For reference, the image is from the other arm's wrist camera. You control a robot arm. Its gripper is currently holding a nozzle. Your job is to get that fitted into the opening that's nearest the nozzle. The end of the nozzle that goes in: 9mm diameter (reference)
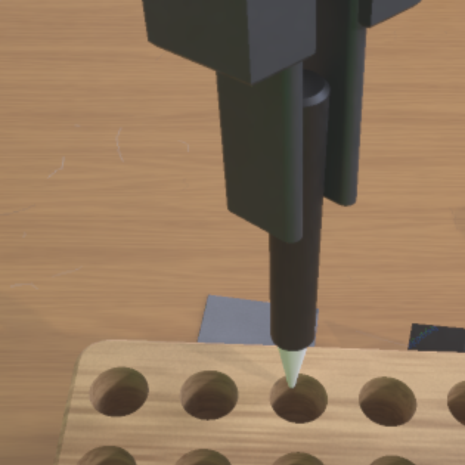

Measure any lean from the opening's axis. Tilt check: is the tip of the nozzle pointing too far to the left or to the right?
right
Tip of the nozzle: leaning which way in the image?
Right
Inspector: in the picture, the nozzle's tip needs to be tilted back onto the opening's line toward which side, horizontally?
Left
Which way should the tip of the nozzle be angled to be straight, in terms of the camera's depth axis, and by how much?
Away from the camera, 1.5°
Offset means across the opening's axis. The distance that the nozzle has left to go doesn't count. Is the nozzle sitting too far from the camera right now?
Yes
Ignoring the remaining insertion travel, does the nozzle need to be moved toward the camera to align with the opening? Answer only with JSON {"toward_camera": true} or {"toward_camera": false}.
{"toward_camera": true}
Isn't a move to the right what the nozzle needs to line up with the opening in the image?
Yes
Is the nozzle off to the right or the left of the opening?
It's off to the left.
